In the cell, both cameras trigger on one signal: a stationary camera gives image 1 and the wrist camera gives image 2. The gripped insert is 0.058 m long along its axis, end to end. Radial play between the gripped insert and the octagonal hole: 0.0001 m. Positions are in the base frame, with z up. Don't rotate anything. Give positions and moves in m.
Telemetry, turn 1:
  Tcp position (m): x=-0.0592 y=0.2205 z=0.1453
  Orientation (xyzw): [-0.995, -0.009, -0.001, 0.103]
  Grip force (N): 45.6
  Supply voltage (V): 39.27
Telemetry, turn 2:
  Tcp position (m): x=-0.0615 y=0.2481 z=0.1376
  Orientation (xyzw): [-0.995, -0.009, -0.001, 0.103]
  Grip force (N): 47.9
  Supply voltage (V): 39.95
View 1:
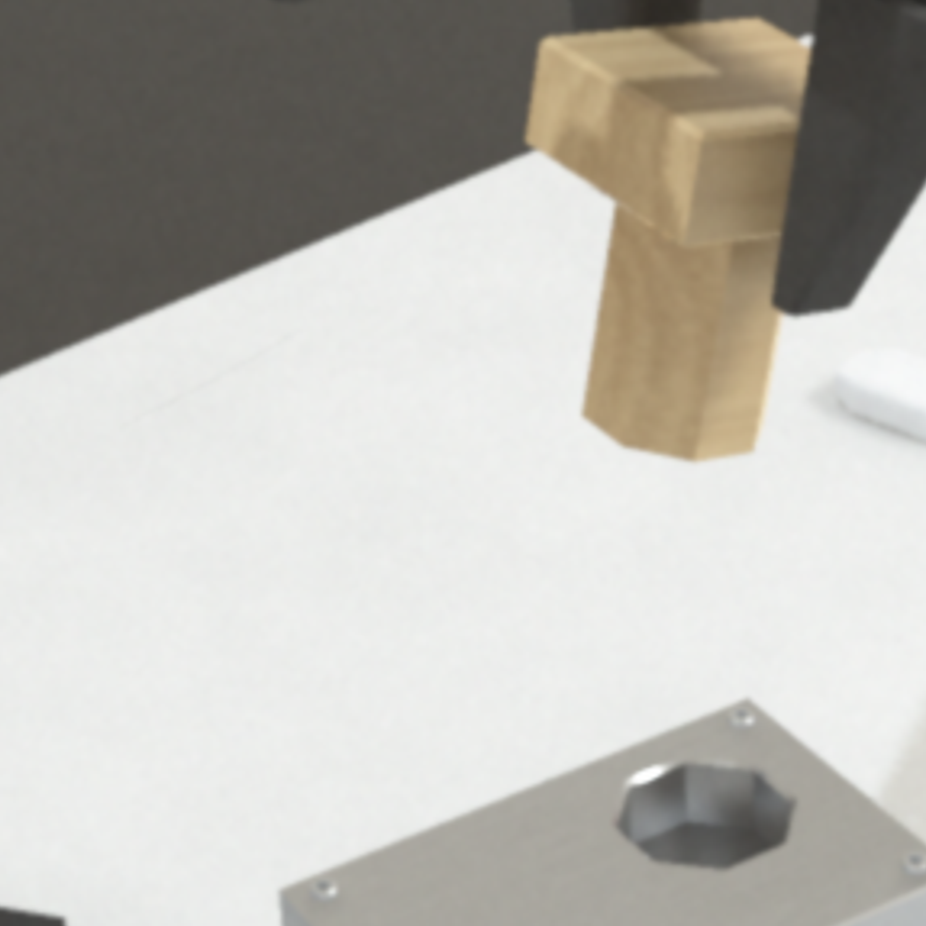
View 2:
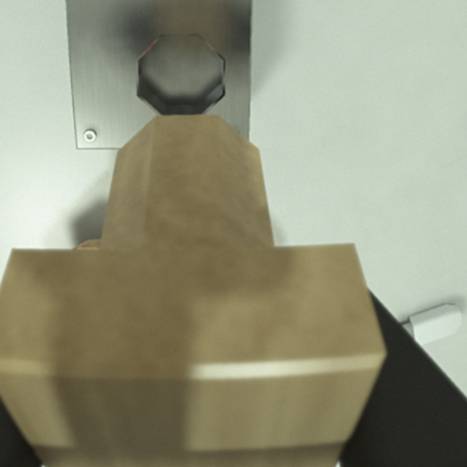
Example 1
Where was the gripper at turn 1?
x=-0.0592 y=0.2205 z=0.1453
